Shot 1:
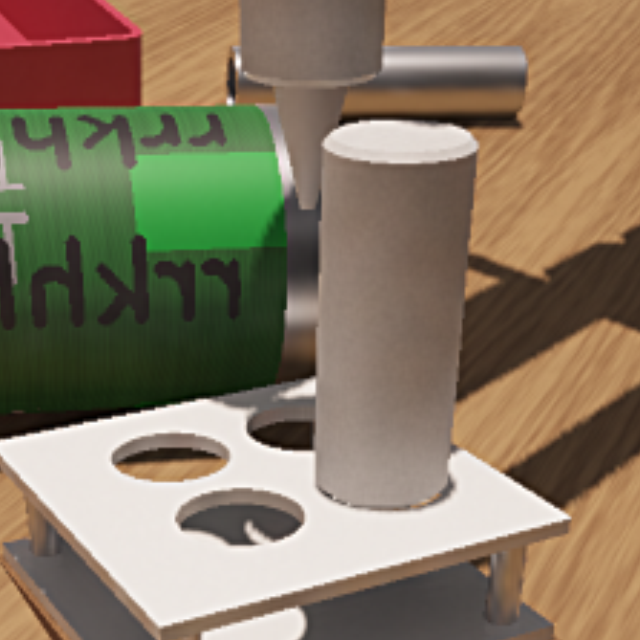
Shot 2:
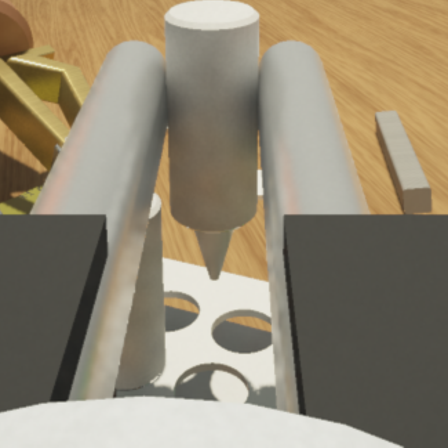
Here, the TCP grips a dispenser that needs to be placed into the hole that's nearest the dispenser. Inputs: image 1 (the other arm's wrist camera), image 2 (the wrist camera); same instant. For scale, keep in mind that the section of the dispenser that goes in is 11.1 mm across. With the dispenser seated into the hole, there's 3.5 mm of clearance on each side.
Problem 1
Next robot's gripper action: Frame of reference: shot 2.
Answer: It's lined up and straight, so push it straight in.
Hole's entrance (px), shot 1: (303, 427)
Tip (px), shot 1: (307, 207)
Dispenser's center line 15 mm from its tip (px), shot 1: (310, 90)
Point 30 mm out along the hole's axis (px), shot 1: (307, 225)
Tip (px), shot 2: (214, 278)
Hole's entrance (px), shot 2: (211, 388)
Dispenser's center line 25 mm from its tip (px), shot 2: (213, 178)
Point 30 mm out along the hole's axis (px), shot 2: (209, 281)
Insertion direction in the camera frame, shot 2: [0.00, 0.95, 0.30]
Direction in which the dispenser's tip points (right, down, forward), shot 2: [0.00, 0.95, 0.30]
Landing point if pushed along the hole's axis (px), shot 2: (215, 393)
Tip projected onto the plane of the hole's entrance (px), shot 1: (303, 423)
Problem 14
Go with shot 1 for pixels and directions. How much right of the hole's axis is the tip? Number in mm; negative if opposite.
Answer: 0.0
